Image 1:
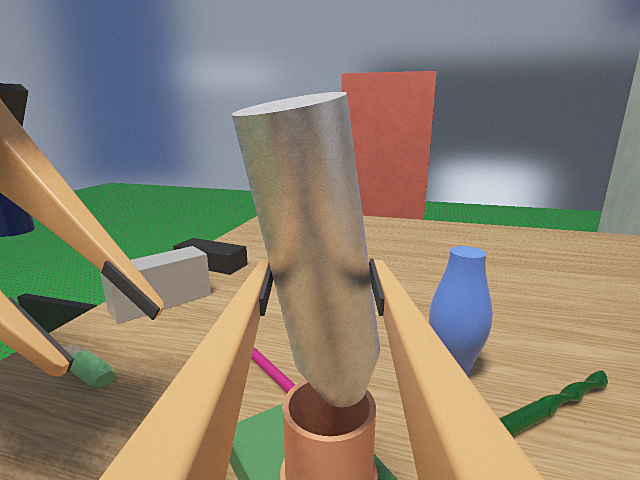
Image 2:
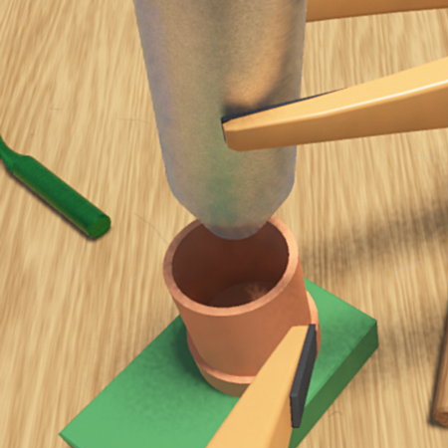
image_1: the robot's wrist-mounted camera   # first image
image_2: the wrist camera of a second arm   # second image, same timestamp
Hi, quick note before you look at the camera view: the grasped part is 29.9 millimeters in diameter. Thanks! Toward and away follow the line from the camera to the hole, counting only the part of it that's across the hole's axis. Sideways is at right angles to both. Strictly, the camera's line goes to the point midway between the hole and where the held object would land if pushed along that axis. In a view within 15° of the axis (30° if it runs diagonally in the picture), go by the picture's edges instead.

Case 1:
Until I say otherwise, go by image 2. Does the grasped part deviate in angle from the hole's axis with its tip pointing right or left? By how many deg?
7° left

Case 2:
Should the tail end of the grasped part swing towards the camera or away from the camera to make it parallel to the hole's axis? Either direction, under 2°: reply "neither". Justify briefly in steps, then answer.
Tip at (234, 213)
50 mm back along its center line: (225, 71)
If it were straight, that would be at (185, 50)
The difference has a component of 25.6 px towards the camera
At about 3.21 px/mm, that's 25.6 / 3.21 = 8.0 mm
Its tail end leans asin(8.0 / 50) = 9° that way, so its tip points away from the camera
Final answer: Away

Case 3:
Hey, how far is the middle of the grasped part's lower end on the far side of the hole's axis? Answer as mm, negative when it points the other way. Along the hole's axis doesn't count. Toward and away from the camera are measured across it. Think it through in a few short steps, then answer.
Image 2: tip at (234, 213), hole at (230, 258)
Image 1: tip at (344, 389), hole at (329, 404)
Let g be the gap along the axis, d the offset away from image 2's camera, and s the offset to the right in image 2
s ≈ 4.4 mm
In image 2 it looks 11.0 mm out along the axis: 0.63 g + 0.78 d - 0.01 s = 11.0
In image 1 it looks 5.4 mm across the axis (right is positive): 1.0 d - 0.02 s = 5.4
Solving: g = 10.7 mm, d = 5.5 mm
Final answer: 5.5
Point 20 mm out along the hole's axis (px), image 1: (329, 360)
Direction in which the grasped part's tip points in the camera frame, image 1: [0.16, 0.89, 0.43]
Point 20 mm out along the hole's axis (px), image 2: (214, 209)
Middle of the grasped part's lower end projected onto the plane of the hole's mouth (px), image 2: (242, 239)
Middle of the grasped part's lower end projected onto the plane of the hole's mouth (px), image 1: (343, 413)
